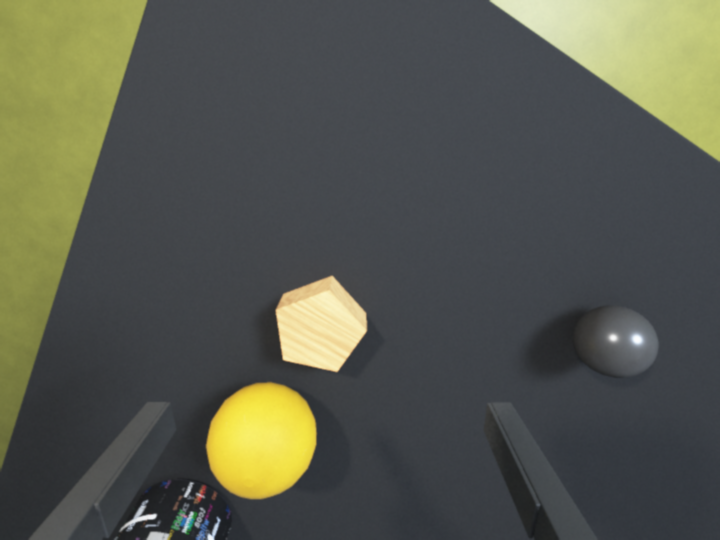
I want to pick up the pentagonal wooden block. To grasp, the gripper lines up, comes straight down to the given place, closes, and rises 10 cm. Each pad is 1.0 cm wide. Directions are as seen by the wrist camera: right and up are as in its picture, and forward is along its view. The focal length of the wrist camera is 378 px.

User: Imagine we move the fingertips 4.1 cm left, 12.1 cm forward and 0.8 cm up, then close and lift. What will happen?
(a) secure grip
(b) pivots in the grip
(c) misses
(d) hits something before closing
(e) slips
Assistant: d

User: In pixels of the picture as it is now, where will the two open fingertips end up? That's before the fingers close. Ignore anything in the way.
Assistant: (203, 327) and (352, 328)

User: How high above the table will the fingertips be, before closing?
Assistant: 1.5 cm

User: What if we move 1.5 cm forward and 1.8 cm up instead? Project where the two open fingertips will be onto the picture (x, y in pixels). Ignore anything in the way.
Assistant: (196, 344) and (469, 345)

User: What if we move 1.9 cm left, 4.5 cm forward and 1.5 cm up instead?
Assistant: (182, 338) and (403, 339)

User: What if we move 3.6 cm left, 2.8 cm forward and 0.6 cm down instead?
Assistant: (112, 402) and (361, 403)
